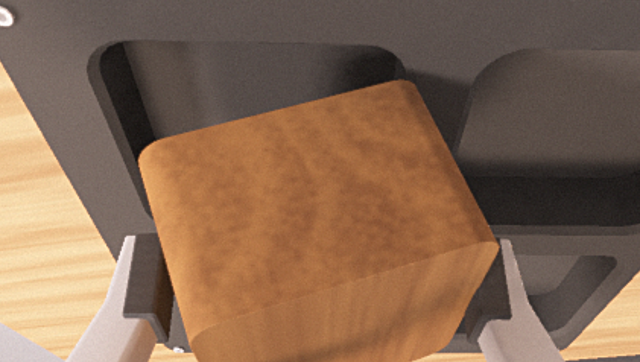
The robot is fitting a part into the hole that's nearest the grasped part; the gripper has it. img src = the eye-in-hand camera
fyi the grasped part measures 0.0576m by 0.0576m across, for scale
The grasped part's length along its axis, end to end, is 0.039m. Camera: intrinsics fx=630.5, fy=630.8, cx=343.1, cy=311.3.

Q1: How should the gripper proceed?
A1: Swing the part's tail end 19.3° to the left, pivoting on its leading end. Move the part 6.3 mm to the left. Then guide it straight in.

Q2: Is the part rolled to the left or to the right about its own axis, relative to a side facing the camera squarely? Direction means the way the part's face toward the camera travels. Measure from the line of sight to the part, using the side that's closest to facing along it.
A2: Right

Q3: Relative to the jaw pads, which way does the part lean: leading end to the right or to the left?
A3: Left

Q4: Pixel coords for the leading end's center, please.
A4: (288, 195)

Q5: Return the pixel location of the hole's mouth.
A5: (263, 156)

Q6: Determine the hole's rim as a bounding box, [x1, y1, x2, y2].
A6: [84, 46, 412, 230]

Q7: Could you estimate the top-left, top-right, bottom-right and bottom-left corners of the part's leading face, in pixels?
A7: (130, 146), (421, 73), (390, 227), (188, 286)

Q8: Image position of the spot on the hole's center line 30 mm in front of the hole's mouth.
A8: (257, 266)

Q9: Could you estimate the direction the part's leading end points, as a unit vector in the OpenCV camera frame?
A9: [-0.34, -0.86, 0.37]

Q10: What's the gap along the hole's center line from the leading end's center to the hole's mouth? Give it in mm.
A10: 11.2 mm

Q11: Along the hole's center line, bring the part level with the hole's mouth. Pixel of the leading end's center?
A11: (289, 157)
